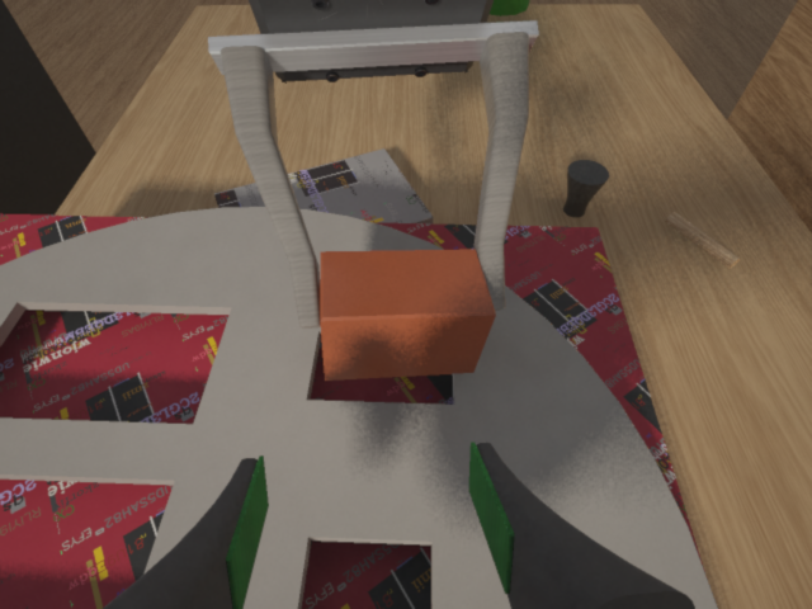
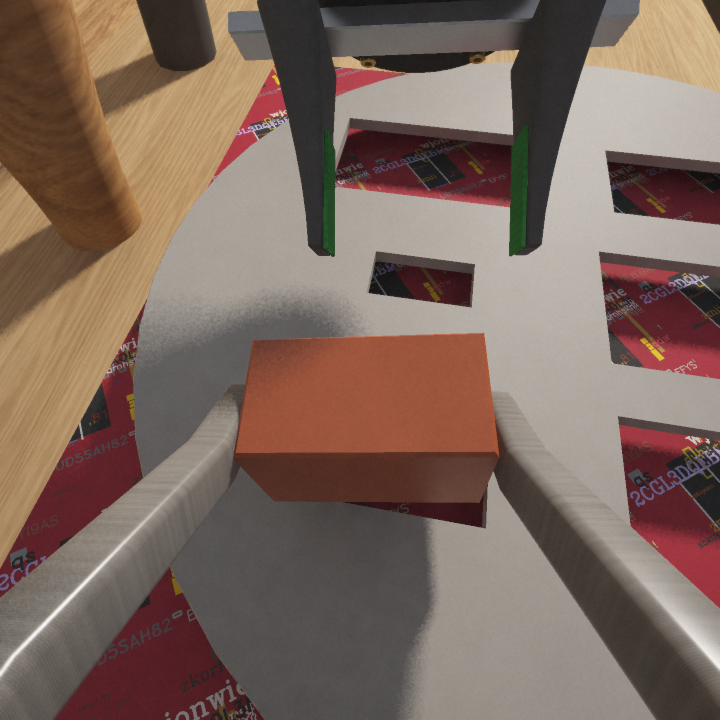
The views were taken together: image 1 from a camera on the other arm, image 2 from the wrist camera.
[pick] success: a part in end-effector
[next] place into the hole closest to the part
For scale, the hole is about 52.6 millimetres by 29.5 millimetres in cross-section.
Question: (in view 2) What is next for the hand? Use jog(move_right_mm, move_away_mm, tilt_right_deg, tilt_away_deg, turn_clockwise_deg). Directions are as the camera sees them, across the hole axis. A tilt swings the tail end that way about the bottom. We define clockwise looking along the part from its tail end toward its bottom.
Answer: jog(5.4, 2.5, 5, 2, 8)
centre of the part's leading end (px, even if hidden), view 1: [396, 344]
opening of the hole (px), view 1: [382, 365]
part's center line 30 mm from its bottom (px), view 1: [404, 288]
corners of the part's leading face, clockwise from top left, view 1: [326, 317], [457, 313], [470, 372], [327, 379]
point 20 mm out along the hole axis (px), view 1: [380, 336]
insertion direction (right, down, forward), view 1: [0.00, 0.61, 0.79]
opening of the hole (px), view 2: [394, 458]
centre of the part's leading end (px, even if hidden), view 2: [375, 449]
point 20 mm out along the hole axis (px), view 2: [399, 429]
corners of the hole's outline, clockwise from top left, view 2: [315, 398], [490, 426], [486, 528], [291, 492]
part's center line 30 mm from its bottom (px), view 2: [365, 398]
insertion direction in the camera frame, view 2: [0.00, 0.54, 0.84]
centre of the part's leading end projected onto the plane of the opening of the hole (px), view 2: [374, 464]
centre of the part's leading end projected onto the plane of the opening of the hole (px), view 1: [397, 359]
